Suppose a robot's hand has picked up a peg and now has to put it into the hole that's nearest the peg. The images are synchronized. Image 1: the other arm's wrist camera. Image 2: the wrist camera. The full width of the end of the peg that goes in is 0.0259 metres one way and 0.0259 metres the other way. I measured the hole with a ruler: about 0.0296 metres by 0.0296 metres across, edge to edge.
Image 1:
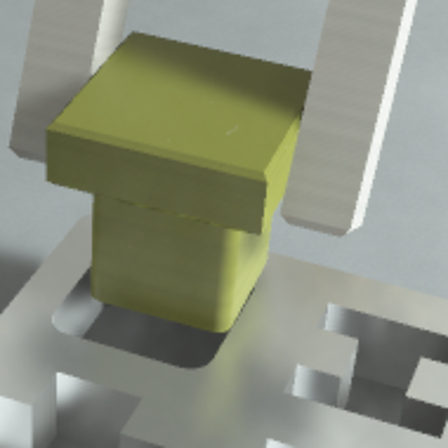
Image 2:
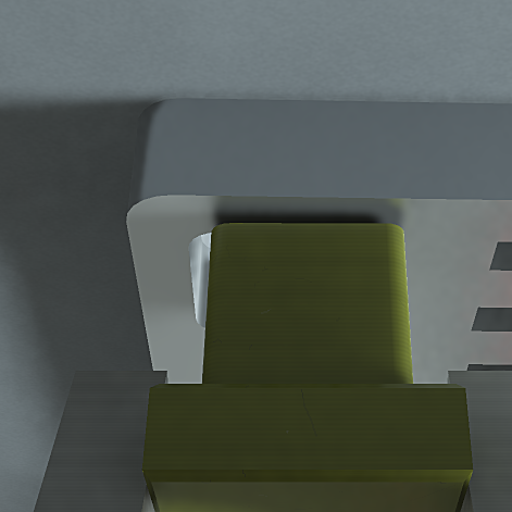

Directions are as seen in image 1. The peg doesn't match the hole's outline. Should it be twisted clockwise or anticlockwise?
clockwise
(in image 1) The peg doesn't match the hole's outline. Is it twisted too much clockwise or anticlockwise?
anticlockwise
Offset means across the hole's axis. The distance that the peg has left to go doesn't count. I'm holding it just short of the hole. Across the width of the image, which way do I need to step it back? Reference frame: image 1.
To the left.
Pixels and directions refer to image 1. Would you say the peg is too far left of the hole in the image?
No
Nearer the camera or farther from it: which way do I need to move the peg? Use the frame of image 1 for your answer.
Nearer the camera.
